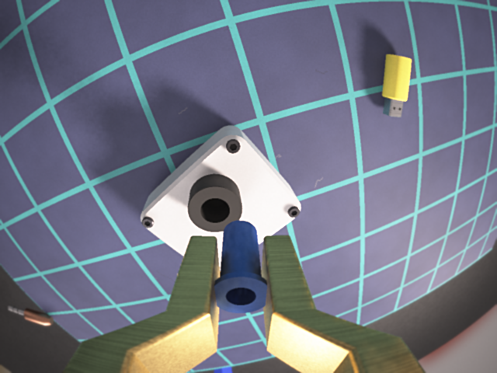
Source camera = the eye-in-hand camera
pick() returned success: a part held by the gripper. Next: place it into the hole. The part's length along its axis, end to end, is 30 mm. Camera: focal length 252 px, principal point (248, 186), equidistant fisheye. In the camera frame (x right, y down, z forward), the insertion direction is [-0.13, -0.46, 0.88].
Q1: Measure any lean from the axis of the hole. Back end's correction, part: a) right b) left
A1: a
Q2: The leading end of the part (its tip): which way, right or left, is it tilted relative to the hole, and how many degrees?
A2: Right, 5.5°
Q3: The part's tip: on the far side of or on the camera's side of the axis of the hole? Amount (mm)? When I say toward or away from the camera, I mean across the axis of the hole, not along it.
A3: camera's side, 1.2 mm
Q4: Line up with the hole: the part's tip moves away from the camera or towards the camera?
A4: away
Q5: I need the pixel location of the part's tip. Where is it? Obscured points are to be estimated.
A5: (240, 234)
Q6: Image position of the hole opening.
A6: (215, 210)
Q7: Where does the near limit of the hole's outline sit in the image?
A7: (213, 198)
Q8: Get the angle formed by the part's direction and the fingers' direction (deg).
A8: 0.0 degrees
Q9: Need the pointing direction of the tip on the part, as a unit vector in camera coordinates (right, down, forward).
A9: [-0.03, -0.46, 0.89]
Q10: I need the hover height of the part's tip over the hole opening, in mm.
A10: 19.5 mm
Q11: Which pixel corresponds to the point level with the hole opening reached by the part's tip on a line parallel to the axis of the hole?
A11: (235, 206)
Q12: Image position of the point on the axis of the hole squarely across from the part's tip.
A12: (216, 238)
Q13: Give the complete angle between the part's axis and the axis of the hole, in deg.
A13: 5.5 degrees
